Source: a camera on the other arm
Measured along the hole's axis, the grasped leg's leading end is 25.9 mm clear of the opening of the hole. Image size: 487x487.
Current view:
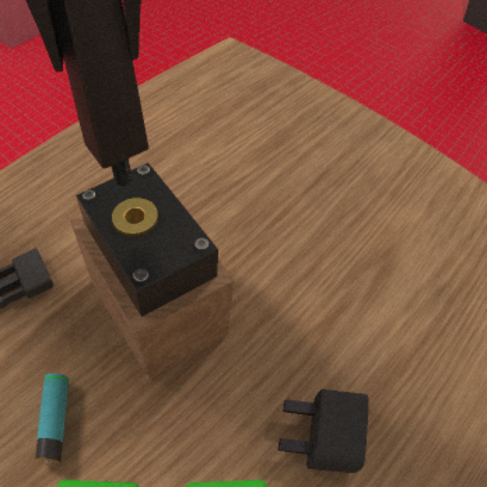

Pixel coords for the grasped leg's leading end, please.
(123, 180)

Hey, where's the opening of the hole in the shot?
(134, 215)

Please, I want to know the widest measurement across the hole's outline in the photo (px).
20

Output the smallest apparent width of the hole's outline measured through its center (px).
15

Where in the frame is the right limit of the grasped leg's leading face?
(132, 178)

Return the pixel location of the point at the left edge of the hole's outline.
(124, 217)

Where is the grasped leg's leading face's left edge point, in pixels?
(114, 181)

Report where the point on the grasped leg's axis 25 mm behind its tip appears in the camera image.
(113, 135)

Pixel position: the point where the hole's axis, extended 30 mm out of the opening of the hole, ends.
(126, 170)

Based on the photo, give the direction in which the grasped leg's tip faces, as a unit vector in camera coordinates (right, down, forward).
[0.10, 0.61, 0.79]

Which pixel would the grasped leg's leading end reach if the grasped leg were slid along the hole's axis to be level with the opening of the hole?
(130, 218)

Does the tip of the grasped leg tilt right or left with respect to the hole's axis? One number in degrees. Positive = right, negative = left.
1

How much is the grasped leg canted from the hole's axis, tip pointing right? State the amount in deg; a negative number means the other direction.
1

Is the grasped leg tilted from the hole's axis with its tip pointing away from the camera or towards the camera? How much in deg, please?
3° towards

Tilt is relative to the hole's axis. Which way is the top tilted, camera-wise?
Away from the camera.
